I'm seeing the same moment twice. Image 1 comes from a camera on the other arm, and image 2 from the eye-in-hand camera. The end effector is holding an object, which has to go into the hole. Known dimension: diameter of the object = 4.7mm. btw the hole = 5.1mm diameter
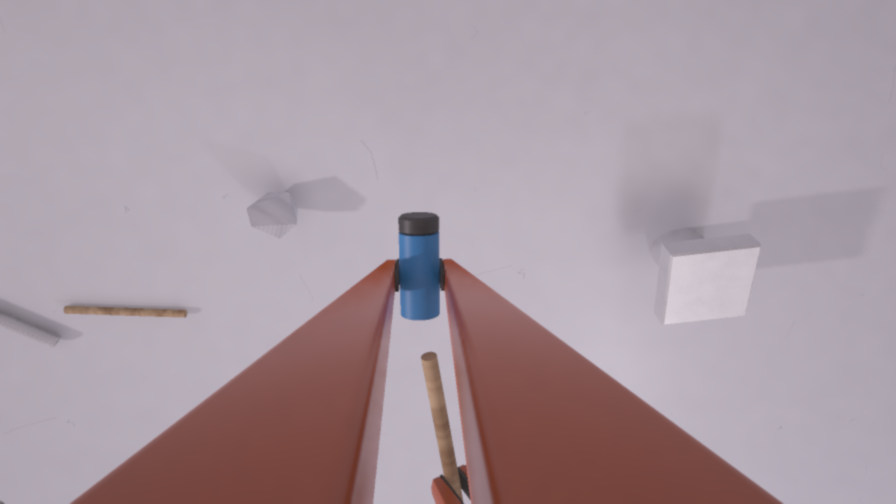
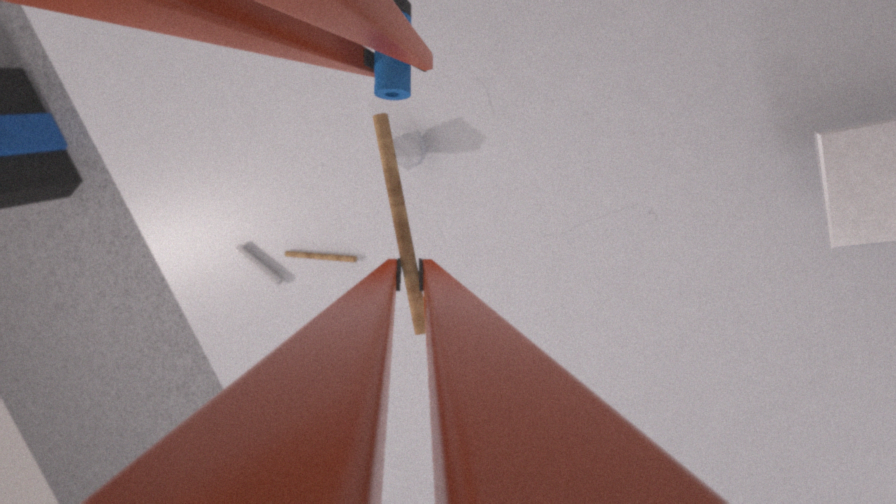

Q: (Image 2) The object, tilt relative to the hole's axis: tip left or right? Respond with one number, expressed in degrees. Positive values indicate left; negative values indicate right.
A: 11.4
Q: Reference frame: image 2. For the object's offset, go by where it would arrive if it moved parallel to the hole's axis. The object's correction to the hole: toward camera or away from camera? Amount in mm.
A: Away from camera, 9.0 mm.
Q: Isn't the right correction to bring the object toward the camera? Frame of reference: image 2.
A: No
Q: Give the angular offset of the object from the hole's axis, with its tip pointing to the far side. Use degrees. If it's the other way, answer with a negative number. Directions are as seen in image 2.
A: -0.8
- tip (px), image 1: [428, 356]
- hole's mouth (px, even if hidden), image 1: [420, 313]
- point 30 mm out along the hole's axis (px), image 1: [421, 404]
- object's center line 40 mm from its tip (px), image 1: [449, 465]
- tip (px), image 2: [380, 115]
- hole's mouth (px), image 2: [392, 94]
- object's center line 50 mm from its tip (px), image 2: [411, 278]
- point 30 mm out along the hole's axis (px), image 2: [391, 188]
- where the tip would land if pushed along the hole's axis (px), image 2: [380, 84]
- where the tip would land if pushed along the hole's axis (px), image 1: [428, 325]
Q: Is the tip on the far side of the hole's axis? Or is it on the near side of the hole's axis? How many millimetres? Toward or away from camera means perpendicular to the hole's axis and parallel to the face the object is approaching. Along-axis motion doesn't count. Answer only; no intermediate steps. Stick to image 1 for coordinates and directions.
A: near side, 9.5 mm
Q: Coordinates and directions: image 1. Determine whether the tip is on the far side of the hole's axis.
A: no
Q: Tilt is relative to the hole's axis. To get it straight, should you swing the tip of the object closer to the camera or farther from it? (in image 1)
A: farther
